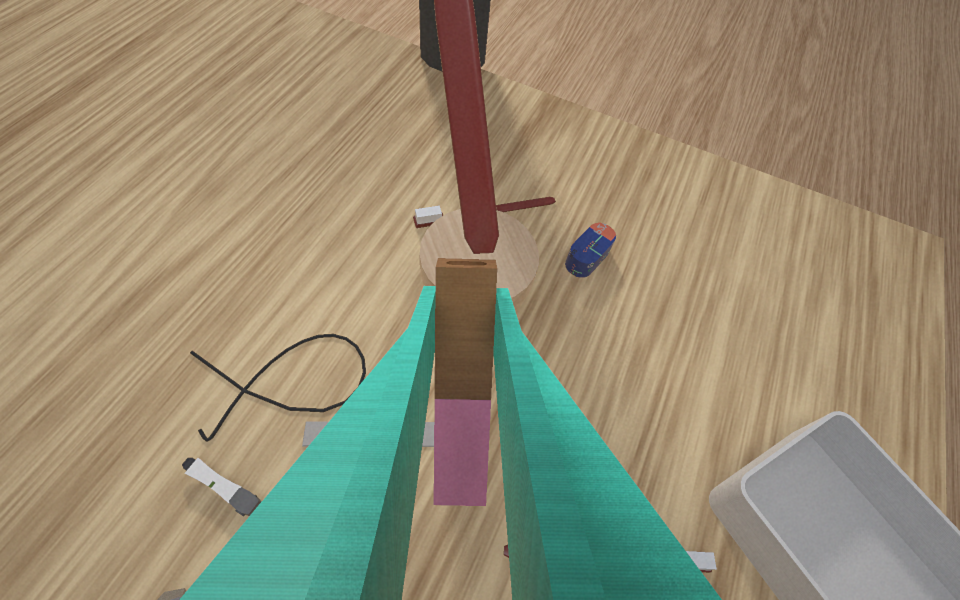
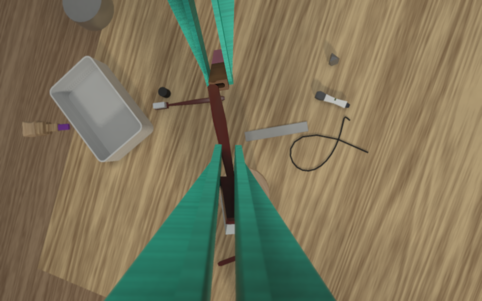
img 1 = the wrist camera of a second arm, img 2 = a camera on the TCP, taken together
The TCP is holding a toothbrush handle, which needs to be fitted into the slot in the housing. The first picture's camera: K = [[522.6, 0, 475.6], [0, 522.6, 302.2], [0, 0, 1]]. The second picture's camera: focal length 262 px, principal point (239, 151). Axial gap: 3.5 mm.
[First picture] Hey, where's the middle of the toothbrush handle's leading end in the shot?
(483, 252)
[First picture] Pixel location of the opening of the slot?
(466, 263)
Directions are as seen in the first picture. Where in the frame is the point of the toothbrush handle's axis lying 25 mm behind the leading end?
(470, 146)
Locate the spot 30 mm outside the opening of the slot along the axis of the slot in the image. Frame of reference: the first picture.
(470, 137)
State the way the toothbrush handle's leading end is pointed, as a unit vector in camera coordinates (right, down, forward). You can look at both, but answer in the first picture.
[0.12, 0.94, 0.31]
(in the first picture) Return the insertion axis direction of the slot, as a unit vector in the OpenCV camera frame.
[-0.03, 0.95, 0.32]
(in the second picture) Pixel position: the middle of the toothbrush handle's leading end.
(212, 85)
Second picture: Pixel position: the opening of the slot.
(218, 85)
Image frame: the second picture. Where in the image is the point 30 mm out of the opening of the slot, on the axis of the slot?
(216, 105)
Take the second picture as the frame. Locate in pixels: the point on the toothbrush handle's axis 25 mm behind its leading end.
(215, 100)
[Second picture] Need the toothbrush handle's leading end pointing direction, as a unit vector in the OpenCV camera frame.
[-0.16, -0.63, 0.76]
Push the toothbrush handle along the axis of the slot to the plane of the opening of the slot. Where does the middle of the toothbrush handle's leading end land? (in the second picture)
(212, 83)
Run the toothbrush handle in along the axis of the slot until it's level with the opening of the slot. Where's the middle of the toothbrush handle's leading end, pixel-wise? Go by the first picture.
(483, 266)
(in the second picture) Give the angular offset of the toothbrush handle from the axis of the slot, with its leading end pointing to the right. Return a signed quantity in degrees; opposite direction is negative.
-9
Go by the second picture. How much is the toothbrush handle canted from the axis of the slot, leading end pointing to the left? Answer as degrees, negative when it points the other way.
+9
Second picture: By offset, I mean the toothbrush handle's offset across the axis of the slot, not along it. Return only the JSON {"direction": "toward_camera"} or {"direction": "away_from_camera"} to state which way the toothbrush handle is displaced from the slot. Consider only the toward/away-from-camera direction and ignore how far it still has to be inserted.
{"direction": "toward_camera"}
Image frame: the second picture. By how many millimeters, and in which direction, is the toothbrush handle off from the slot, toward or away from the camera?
1.5 mm toward the camera
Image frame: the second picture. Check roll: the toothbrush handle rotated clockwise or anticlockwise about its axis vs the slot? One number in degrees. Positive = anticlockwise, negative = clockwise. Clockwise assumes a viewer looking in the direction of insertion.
-17
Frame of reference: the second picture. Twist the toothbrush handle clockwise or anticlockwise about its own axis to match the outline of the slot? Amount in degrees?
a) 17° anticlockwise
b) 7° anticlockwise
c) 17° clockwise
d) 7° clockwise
a
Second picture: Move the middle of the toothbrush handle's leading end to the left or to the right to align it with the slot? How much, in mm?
right, 4.8 mm
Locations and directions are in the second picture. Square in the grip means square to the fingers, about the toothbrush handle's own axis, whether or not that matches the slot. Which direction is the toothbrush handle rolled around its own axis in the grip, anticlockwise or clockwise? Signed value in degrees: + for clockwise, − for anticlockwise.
+4
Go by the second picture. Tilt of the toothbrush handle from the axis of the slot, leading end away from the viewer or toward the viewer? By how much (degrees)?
away, 3°
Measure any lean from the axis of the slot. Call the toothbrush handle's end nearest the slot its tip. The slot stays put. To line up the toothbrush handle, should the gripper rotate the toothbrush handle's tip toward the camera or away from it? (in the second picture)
Rotate the tip 3° toward the camera.
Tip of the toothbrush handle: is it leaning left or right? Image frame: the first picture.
Right.
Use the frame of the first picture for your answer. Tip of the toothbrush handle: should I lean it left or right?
Left.
